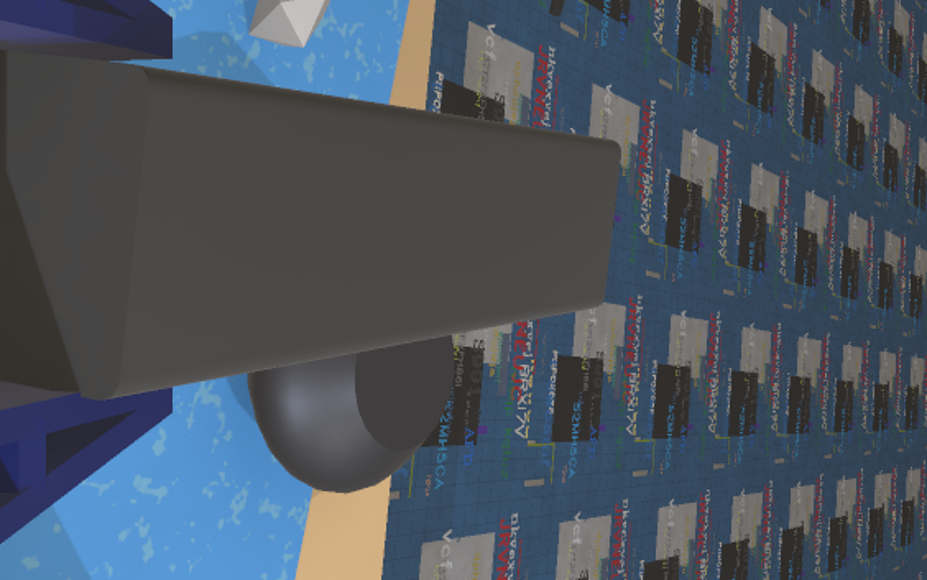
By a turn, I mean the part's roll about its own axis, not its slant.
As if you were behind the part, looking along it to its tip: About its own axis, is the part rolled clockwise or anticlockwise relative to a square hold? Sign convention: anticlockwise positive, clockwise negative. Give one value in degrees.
-7
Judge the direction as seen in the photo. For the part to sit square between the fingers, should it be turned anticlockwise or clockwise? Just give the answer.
Anticlockwise
